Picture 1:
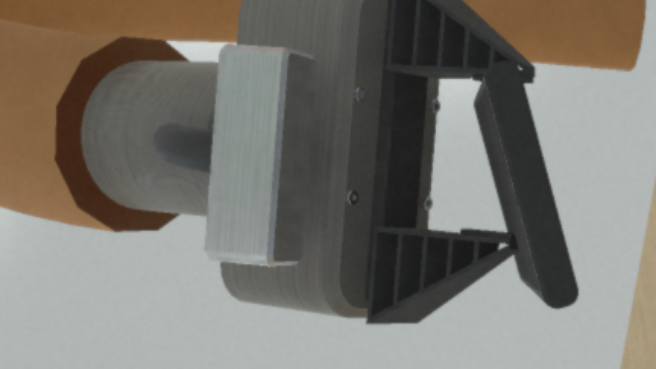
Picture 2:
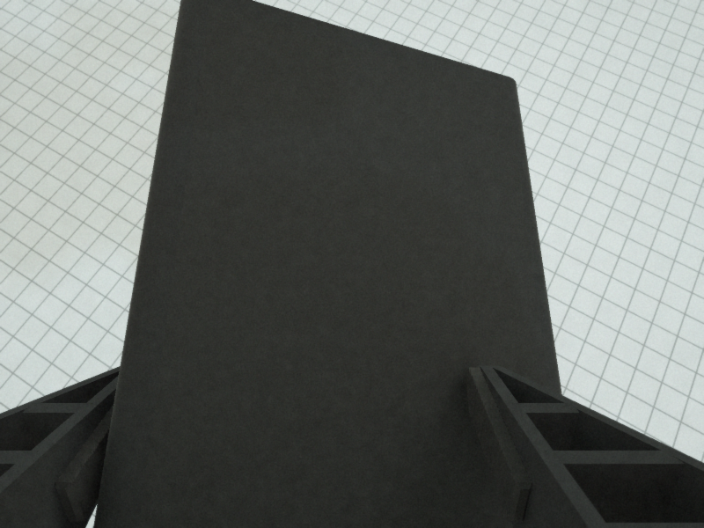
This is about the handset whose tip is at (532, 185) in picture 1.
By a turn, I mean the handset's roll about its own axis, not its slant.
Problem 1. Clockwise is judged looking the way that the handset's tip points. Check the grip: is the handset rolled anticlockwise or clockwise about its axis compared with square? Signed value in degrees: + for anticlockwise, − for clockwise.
-20
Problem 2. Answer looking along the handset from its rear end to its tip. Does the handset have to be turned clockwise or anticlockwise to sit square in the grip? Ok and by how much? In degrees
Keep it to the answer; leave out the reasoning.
anticlockwise, 20°
